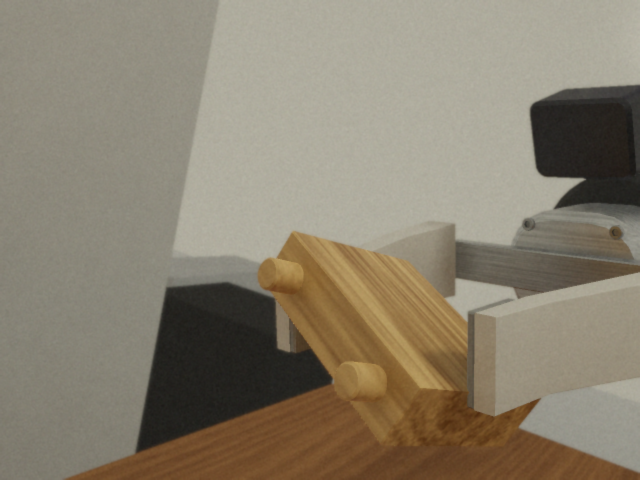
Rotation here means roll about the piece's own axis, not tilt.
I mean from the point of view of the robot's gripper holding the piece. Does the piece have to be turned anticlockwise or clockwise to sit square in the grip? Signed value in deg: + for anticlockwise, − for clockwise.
-29
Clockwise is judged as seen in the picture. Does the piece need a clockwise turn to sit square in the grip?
No
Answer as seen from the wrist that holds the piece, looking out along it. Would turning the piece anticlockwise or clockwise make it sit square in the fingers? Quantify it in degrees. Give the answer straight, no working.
Clockwise, 29°
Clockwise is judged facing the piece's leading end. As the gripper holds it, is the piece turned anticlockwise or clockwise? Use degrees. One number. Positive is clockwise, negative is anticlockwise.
29
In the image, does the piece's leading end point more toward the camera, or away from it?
Toward
